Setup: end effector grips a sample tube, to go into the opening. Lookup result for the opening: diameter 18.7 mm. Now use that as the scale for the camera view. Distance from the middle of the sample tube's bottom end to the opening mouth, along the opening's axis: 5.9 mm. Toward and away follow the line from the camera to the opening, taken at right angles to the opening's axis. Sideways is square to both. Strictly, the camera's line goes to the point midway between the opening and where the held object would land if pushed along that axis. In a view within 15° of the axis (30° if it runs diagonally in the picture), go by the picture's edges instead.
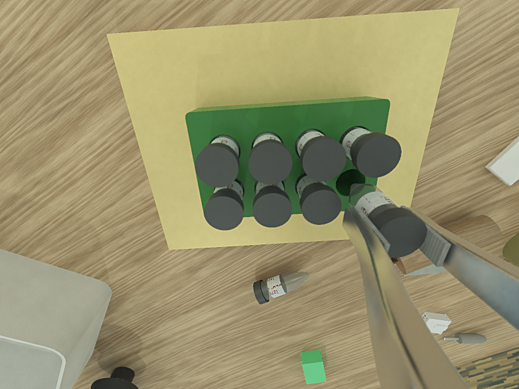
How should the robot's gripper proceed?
It's lined up and straight, so guide it straight in.
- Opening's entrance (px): x=350, y=183
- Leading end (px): x=354, y=186
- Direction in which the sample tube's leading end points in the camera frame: [-0.01, -0.44, 0.90]
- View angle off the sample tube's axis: 32 deg
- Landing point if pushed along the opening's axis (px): x=350, y=183
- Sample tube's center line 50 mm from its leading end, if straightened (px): x=398, y=234
